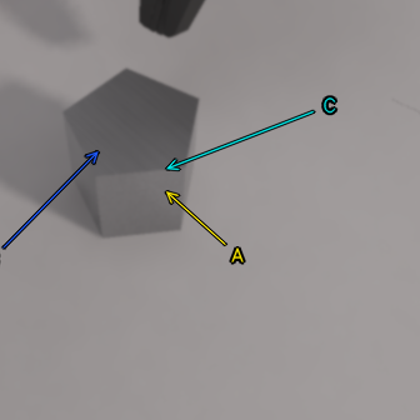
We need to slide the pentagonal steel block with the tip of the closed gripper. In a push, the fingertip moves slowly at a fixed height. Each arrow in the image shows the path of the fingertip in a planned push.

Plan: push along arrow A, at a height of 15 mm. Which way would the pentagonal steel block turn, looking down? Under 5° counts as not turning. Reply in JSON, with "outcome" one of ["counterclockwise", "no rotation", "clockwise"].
{"outcome": "no rotation"}
